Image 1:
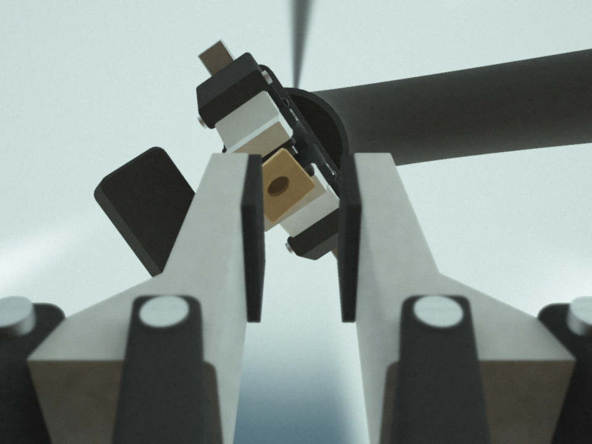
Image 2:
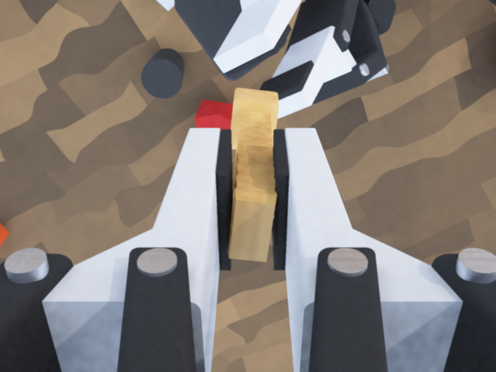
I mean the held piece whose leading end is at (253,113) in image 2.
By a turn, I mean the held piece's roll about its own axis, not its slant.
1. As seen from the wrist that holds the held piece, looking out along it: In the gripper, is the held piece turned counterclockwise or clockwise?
clockwise

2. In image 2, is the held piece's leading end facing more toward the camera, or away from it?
away

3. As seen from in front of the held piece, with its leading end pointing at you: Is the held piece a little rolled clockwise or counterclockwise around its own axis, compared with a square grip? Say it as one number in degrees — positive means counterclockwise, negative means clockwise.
7

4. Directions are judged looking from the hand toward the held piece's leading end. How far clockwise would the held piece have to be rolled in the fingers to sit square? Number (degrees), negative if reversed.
-7

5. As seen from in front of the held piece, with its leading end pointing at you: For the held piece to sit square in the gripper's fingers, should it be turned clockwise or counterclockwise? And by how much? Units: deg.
7 degrees clockwise
